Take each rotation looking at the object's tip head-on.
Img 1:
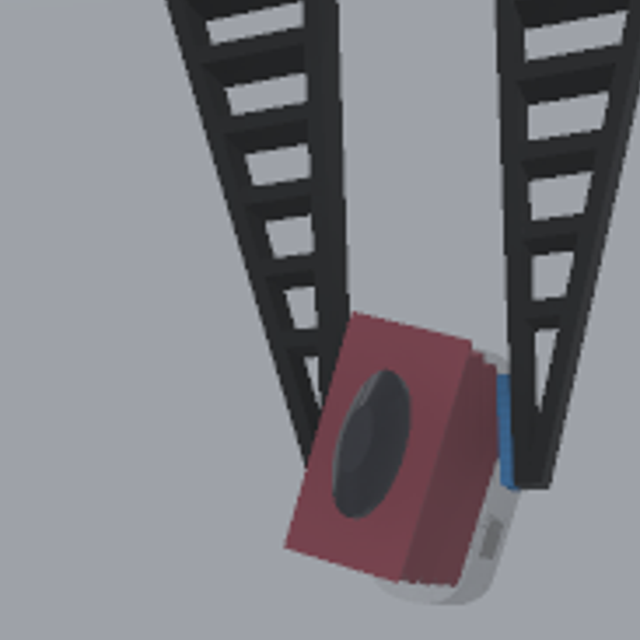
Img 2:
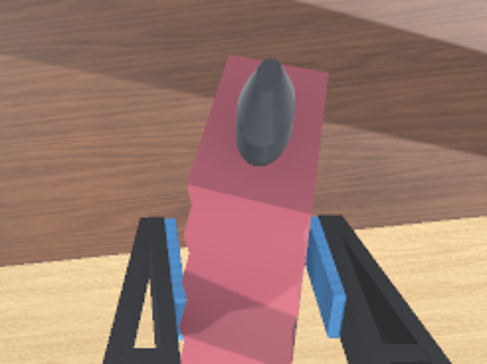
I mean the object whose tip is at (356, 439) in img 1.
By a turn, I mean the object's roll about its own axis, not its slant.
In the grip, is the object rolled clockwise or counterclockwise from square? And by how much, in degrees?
Clockwise, 19.9°
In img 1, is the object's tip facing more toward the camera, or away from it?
Toward
